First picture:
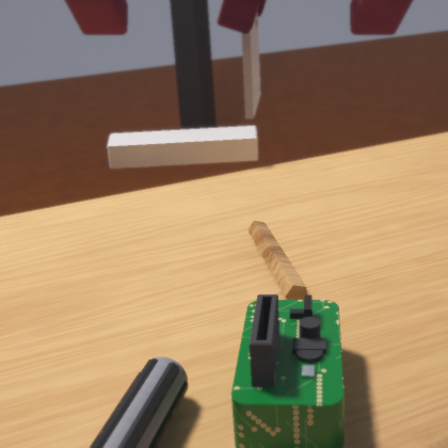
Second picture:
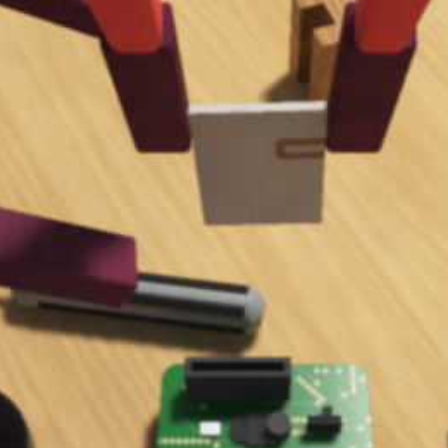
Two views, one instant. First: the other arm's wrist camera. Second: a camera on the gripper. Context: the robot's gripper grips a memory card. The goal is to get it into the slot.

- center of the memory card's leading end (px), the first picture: (253, 106)
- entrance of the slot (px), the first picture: (264, 317)
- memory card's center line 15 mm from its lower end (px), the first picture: (251, 50)
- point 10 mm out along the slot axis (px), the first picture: (262, 286)
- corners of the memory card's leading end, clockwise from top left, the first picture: (253, 95), (260, 95), (253, 119), (245, 119)
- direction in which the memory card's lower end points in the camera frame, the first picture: [0.05, 0.93, 0.37]
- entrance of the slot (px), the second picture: (237, 366)
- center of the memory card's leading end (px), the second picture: (263, 221)
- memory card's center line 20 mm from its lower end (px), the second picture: (259, 154)
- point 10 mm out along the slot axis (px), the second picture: (237, 347)
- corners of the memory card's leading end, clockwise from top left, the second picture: (204, 218), (321, 215), (322, 224), (204, 226)
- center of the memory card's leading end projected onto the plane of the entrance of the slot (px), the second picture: (262, 363)
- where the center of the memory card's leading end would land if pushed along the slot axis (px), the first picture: (263, 306)
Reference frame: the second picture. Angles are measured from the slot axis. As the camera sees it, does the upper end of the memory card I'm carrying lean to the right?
No
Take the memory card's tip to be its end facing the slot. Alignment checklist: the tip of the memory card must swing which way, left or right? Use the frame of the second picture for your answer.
left
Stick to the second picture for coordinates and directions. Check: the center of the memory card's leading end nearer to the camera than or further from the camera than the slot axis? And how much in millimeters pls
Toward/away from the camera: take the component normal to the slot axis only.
1 mm further
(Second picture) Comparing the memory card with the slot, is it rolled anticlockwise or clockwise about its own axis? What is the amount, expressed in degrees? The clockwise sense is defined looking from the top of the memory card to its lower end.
0°
